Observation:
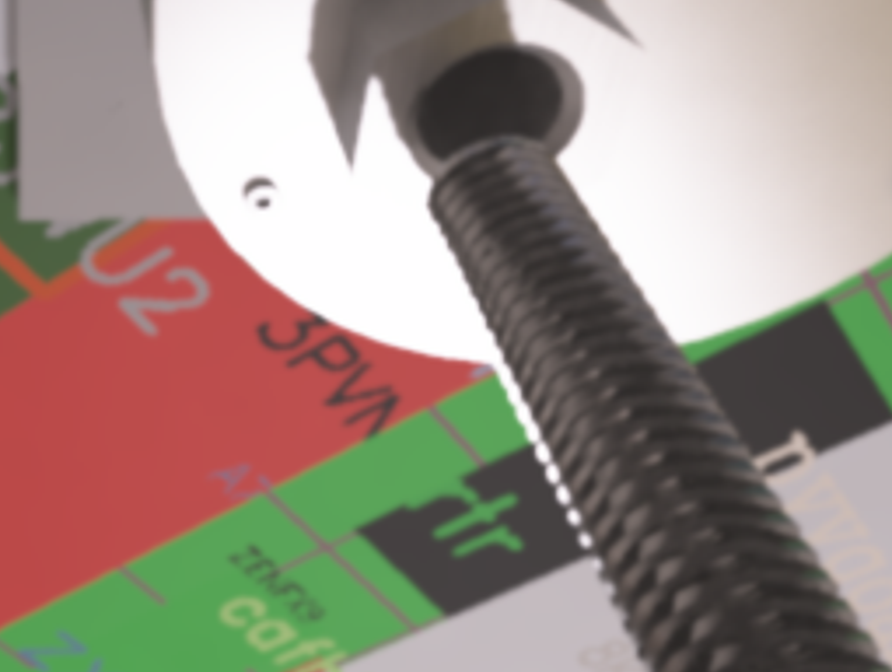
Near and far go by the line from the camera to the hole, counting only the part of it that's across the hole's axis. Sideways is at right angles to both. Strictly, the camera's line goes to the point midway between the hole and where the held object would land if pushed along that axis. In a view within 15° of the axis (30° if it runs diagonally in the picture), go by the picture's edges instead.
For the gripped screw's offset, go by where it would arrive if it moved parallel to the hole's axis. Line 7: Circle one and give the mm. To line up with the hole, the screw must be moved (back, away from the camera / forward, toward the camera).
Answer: Forward, toward the camera, 3.6 mm

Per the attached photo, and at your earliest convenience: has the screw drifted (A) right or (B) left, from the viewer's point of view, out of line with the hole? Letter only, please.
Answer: B

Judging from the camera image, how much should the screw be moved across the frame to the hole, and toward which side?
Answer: 4.1 mm toward the right

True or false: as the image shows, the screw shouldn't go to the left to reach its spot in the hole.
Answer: True
